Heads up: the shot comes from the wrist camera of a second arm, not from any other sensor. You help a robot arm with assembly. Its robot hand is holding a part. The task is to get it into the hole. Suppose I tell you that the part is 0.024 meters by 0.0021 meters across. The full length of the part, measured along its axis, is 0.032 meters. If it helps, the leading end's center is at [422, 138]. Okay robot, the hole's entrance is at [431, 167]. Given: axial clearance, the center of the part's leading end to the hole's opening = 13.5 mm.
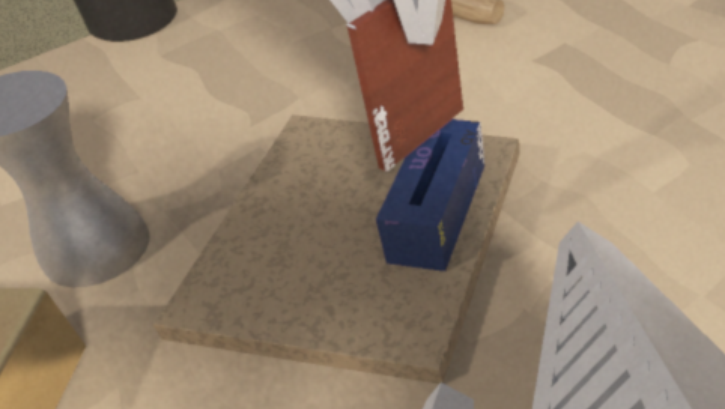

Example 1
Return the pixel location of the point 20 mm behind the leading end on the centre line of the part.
[408, 53]

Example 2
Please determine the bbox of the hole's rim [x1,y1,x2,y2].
[408, 132, 452, 206]

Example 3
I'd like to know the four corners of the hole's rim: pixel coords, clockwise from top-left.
[440, 132], [452, 133], [420, 206], [408, 204]

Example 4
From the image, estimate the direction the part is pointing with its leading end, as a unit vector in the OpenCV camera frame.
[0.04, 0.68, 0.73]

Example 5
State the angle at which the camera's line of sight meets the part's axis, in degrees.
52°

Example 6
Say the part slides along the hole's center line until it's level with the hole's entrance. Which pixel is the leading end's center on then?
[431, 187]

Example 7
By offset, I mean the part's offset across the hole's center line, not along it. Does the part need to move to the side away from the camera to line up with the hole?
Yes

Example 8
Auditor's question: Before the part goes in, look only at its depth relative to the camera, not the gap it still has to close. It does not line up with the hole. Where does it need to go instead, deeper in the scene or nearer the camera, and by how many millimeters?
Deeper in the scene, 6.7 mm

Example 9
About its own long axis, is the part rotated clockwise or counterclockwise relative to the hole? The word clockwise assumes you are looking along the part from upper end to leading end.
clockwise
